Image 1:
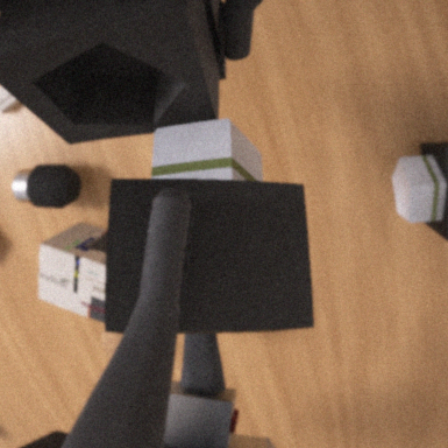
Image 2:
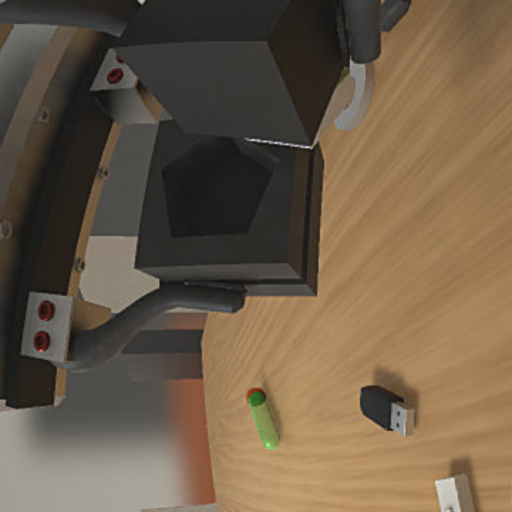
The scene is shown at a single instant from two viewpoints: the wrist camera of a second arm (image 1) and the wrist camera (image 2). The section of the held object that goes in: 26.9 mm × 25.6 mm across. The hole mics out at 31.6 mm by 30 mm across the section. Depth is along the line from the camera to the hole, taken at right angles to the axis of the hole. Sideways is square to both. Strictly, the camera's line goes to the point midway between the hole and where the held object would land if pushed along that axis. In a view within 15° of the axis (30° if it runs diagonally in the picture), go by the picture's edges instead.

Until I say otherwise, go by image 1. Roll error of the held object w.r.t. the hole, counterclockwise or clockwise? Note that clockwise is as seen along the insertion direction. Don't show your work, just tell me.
Clockwise
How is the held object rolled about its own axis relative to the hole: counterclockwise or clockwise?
Clockwise
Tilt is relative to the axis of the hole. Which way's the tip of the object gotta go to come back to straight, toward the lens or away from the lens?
Toward
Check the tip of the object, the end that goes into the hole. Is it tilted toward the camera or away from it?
Away from it
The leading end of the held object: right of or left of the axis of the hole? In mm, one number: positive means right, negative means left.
22.3
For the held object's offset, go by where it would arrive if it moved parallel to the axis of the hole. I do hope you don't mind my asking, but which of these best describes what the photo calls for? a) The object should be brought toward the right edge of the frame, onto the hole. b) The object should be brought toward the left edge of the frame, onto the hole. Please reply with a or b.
b
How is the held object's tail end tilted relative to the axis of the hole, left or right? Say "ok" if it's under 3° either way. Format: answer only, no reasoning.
ok
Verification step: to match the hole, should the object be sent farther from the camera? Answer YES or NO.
NO
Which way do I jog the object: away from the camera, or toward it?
toward
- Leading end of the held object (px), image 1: (203, 147)
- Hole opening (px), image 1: (108, 94)
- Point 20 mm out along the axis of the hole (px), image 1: (96, 181)
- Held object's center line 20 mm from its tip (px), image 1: (203, 225)
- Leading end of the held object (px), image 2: (295, 106)
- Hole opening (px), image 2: (214, 182)
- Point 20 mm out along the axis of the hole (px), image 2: (181, 144)
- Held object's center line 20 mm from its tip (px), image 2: (272, 50)
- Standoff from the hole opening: 5.0 mm
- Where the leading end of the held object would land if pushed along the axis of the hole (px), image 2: (299, 117)
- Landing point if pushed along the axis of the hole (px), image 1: (204, 129)
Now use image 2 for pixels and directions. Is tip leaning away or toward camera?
toward
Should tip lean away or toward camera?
away
